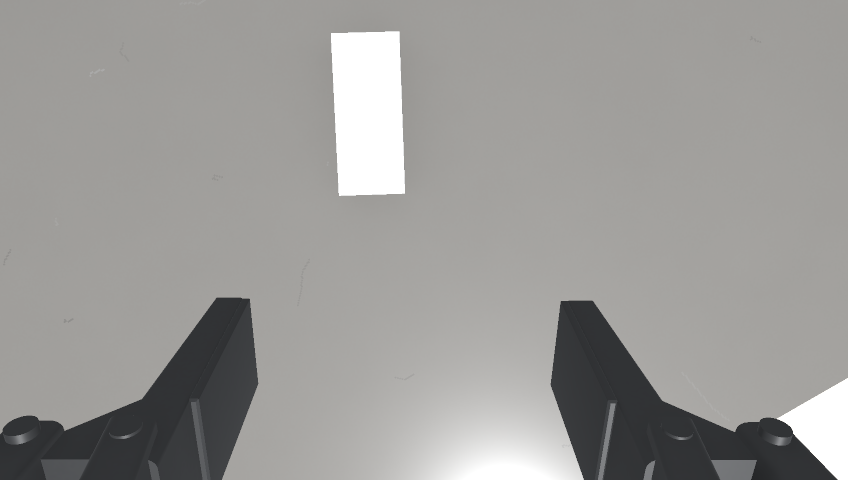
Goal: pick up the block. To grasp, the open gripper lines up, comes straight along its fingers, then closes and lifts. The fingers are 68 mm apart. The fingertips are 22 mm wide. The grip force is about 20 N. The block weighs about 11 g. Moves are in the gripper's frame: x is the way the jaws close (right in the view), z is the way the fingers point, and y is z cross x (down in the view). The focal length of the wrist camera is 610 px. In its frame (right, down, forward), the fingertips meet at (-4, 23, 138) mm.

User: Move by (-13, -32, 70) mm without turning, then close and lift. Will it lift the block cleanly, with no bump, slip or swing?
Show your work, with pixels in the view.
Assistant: Open fingertips: (255, 130) and (473, 134)
Their height above the table: 9 mm
Way in: clear.
The fingers overlap it by 7 mm from their tips.
Width at the pads: 20 mm
Once gripped, the pads press on it head-on.
Weight: about 11 g
Center of mass: (369, 116)
The pads can hold that.
Answer: Yes.
